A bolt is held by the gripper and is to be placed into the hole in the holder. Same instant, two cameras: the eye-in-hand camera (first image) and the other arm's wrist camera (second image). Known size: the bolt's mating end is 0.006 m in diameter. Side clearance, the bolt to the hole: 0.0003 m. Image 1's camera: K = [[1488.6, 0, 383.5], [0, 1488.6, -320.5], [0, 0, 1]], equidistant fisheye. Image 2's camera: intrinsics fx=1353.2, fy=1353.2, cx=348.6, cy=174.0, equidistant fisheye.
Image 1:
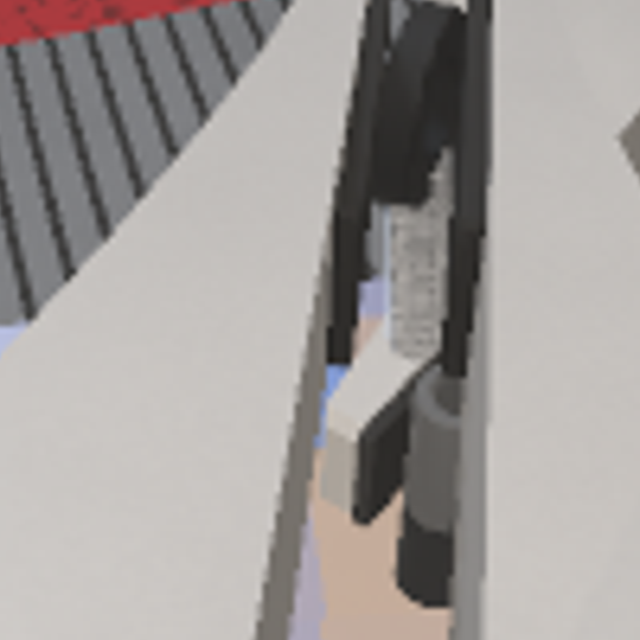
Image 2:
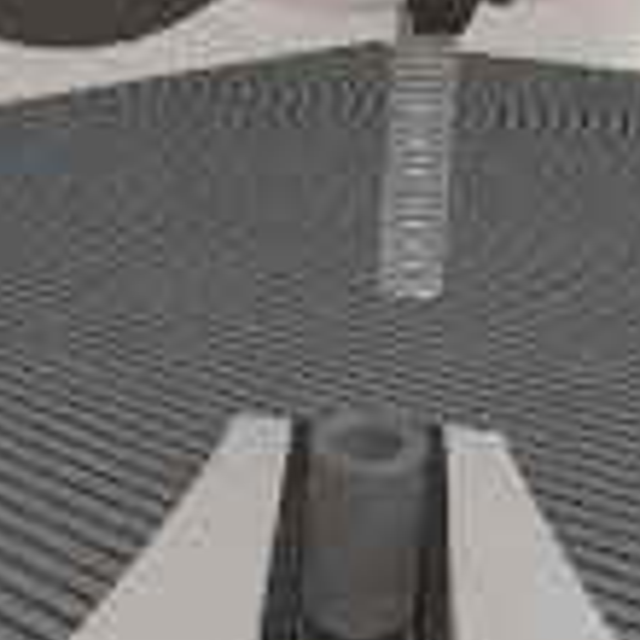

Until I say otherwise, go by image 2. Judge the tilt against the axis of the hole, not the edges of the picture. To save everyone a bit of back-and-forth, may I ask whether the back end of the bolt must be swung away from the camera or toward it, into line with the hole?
Toward
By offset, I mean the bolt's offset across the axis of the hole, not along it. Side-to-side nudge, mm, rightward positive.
-2.9 mm
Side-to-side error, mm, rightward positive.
2.9 mm
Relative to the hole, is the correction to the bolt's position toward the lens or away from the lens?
Toward the lens
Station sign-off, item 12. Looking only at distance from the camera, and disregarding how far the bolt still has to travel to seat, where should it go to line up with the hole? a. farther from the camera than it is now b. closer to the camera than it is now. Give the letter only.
b
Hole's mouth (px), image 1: [464, 392]
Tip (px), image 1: [415, 340]
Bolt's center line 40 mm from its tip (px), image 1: [424, 41]
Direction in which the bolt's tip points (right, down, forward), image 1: [-0.01, 0.91, 0.41]
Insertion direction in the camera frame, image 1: [-0.06, 0.94, 0.35]
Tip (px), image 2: [409, 286]
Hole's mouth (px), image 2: [368, 437]
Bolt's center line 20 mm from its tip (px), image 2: [424, 72]
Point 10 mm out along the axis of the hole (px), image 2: [373, 340]
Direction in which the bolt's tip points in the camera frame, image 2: [-0.05, 0.96, 0.28]
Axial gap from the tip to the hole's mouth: 12.2 mm
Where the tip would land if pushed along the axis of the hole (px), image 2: [402, 402]
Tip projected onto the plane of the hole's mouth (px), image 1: [407, 416]
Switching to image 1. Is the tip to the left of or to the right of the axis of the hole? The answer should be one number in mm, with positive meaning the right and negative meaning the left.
-5.8
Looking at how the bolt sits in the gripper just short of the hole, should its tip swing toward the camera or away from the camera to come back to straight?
Its tip should swing 3.9° toward the camera.
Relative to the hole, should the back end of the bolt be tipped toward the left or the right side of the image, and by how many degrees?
Toward the right side, 2.4 degrees
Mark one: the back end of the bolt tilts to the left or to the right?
left
